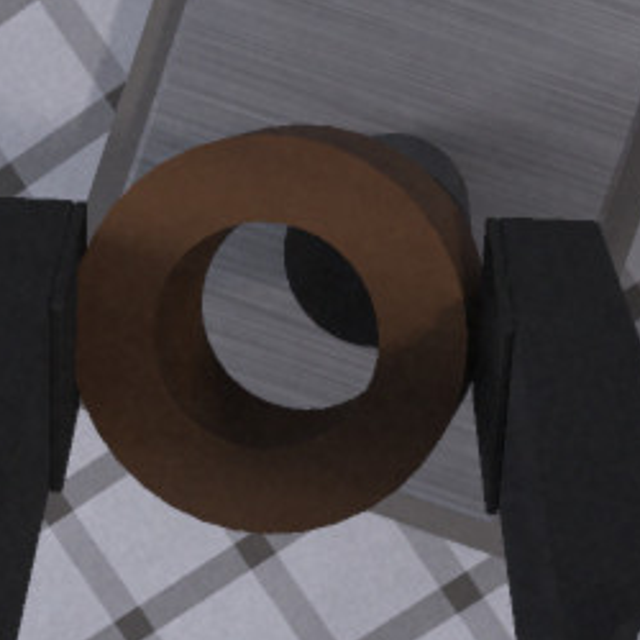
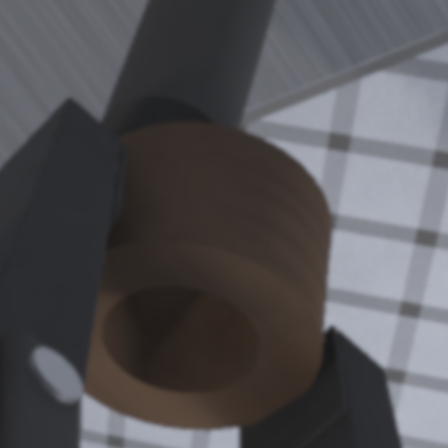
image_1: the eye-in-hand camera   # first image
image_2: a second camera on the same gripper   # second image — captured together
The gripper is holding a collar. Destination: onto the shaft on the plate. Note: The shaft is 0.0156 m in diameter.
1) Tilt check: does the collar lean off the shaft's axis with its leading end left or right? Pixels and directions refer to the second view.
Left

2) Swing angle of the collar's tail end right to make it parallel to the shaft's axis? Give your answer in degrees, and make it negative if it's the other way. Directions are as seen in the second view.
-5.1

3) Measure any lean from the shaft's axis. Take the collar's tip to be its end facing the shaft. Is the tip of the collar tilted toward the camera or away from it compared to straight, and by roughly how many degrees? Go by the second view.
Toward the camera, 2.2°

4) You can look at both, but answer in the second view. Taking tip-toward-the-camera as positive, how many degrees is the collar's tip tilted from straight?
2.2 degrees

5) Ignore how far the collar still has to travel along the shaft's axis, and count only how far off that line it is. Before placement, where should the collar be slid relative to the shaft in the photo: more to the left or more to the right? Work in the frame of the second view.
It should be slid more to the left.

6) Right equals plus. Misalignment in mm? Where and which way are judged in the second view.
6.4 mm

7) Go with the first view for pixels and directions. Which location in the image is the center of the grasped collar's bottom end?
(304, 306)

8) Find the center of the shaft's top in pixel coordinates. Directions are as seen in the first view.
(378, 253)

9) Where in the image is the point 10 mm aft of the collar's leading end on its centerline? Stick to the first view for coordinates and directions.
(282, 322)

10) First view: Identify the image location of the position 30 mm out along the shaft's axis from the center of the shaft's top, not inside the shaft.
(365, 294)

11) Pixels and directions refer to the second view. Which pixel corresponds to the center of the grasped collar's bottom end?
(200, 219)

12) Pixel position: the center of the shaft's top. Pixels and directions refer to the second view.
(162, 151)

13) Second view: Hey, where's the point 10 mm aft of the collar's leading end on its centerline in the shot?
(189, 285)

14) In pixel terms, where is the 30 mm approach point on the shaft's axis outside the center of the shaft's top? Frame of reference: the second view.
(101, 332)

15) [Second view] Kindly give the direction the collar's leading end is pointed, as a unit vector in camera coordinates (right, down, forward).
[0.17, -0.71, 0.69]

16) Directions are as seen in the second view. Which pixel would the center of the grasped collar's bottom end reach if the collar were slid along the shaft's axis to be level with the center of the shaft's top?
(216, 164)

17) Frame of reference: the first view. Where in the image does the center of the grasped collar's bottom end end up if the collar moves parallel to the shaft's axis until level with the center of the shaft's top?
(311, 292)
